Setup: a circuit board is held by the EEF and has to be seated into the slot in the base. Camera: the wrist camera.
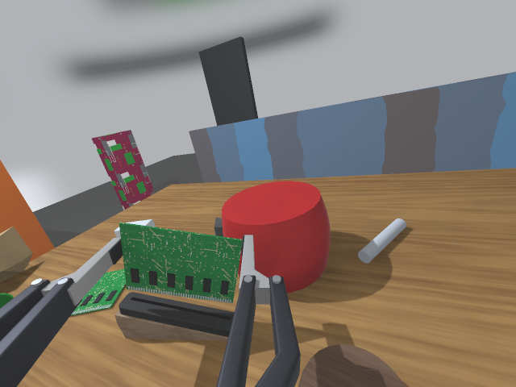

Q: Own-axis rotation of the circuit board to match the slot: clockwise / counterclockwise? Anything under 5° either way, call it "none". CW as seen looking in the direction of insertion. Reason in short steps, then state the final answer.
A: Across its leading end, its midline runs from (129, 289) to (230, 302)
Matched to the slot, that would run from (133, 283) to (229, 308)
So it's rolled about 7° counterclockwise
Final answer: Clockwise
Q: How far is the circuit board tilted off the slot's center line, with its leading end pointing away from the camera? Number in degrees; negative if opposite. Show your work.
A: If it were straight, the circuit board would be seen about 42° from end-on
It's seen about 40° from end-on
Its rear end leans 42 - 40 = 2° toward the camera, so its leading end points away from the camera
Final answer: 2
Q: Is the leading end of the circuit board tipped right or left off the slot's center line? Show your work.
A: Leading end at (180, 295)
50 mm back along its center line: (181, 246)
If it were straight, that would be at (176, 245)
The difference has a component of 4.6 px right
At about 1.46 px/mm, that's 4.6 / 1.46 = 3.2 mm
Its rear end leans asin(3.2 / 50) = 4° that way, so its leading end points left
Final answer: Left
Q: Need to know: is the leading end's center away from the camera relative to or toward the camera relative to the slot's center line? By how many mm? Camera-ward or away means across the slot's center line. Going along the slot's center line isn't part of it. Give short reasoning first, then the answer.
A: Leading end at (180, 295), slot at (179, 308)
Gap along the axis ≈ 12.5 mm
Pushed straight in, it lands at (181, 306)
Its miss has a component of 1.3 px away from the camera
Scale that way ≈ 1.01 px/mm
Offset = 1.3 / 1.01 = 1.3 mm
Final answer: 1.3 mm away
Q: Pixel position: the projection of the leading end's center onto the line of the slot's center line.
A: (178, 297)
